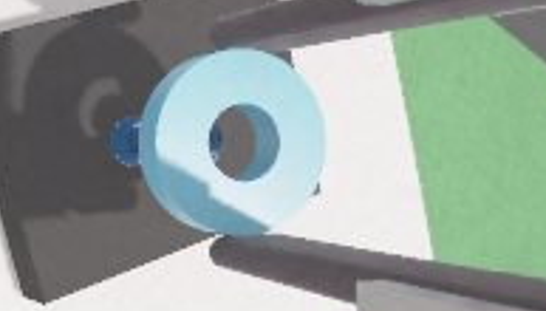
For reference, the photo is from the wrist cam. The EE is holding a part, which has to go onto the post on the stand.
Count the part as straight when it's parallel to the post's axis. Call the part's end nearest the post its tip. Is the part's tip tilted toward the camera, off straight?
No.

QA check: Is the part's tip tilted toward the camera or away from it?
The tip is tilted 11° away from the camera.
